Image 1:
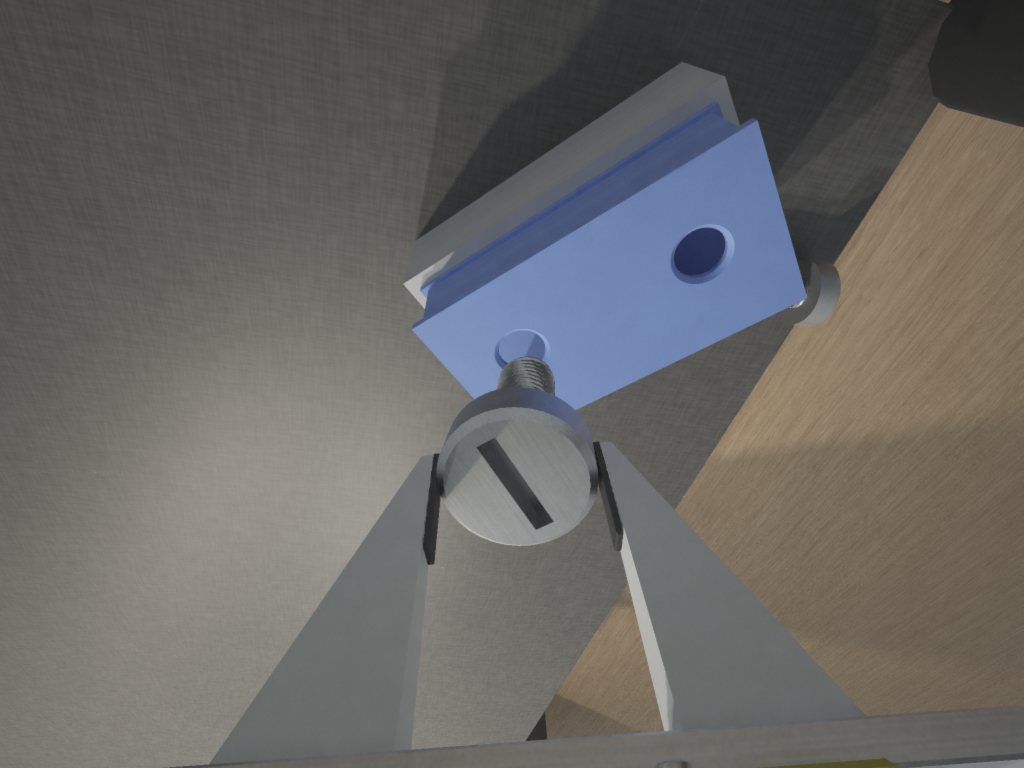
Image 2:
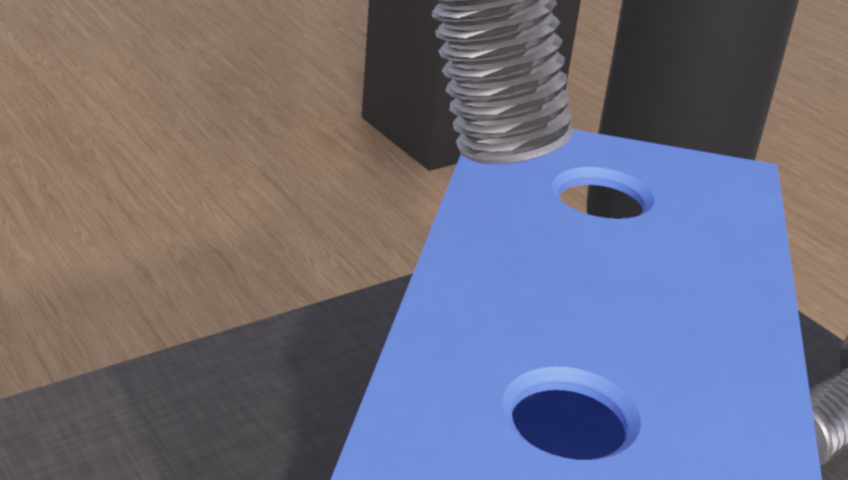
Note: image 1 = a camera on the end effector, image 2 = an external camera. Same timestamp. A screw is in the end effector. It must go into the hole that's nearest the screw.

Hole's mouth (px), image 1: x=522, y=352
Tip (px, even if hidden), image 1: x=526, y=381
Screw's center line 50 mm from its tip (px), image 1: x=519, y=454
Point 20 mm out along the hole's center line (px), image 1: x=525, y=379
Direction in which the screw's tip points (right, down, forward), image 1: [0.07, -0.38, 0.92]
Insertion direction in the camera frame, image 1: [-0.05, -0.62, 0.79]
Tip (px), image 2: x=516, y=142
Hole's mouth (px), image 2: x=571, y=410
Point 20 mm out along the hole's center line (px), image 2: x=589, y=322
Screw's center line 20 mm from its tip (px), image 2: x=497, y=27
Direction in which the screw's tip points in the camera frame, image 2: [0.19, 0.88, 0.43]
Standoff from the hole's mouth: 46.9 mm
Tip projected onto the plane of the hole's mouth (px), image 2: x=483, y=361
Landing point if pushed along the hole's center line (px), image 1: x=519, y=314
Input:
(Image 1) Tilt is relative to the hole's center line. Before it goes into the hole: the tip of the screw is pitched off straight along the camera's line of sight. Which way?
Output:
Away from the lens
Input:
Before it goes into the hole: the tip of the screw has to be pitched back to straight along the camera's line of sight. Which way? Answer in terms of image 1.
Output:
Toward the lens
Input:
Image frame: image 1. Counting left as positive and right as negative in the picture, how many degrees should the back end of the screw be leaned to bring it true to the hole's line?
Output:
-5°
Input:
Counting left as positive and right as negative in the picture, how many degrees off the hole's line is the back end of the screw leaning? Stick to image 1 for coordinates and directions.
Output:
5°
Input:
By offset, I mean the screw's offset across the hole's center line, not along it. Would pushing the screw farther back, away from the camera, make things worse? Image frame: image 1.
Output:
No
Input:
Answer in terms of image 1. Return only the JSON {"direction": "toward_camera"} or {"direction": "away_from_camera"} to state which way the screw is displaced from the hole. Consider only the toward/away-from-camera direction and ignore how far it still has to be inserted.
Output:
{"direction": "toward_camera"}
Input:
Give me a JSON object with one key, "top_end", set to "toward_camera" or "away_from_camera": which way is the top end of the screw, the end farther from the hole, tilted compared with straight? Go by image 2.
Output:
{"top_end": "away_from_camera"}
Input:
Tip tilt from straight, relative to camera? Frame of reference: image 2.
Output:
3° toward the camera.
